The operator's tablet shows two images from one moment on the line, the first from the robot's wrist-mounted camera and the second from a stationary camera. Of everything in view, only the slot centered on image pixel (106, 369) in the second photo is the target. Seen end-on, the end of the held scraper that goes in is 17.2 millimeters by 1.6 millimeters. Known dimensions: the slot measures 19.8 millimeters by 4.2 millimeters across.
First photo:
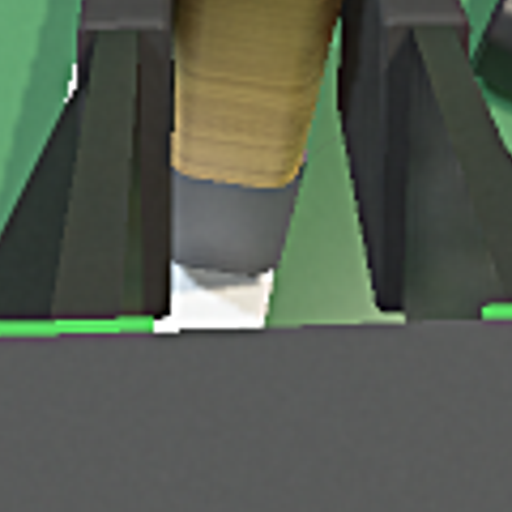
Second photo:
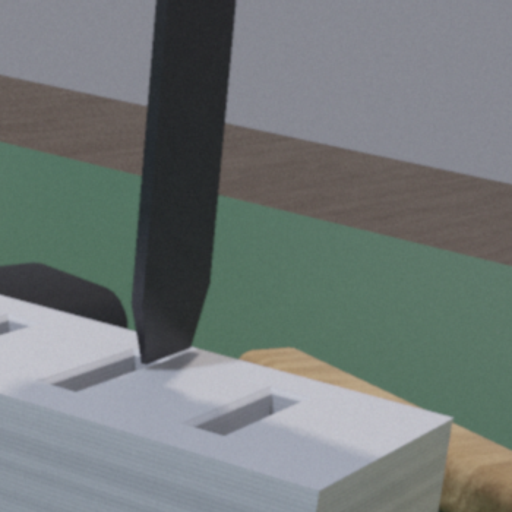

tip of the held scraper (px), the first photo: (217, 269)
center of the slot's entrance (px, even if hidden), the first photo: (159, 238)
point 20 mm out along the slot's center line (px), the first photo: (158, 206)
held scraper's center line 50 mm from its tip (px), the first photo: (231, 169)
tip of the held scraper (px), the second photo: (166, 355)
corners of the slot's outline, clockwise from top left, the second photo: (44, 380), (134, 350), (163, 358), (74, 389)
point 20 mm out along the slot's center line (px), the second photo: (123, 206)
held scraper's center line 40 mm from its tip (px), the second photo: (194, 29)
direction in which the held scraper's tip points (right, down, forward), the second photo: [-0.07, 0.96, 0.26]
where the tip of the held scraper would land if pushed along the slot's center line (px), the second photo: (165, 360)
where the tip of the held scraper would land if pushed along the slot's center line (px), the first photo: (217, 269)
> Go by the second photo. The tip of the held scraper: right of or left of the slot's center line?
right
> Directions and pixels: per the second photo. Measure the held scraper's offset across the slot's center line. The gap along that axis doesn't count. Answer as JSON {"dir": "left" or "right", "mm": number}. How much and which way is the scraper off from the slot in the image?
{"dir": "right", "mm": 7.1}
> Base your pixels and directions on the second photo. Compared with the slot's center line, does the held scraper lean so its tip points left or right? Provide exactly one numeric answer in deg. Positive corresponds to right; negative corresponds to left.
1.5
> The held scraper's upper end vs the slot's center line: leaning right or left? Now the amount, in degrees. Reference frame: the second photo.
left, 1.5°
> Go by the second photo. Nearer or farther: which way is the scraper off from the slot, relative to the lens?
Farther
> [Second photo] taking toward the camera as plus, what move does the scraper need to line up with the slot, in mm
+6.4 mm
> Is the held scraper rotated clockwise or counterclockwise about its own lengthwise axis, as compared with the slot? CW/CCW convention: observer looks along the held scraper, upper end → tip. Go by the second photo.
counterclockwise
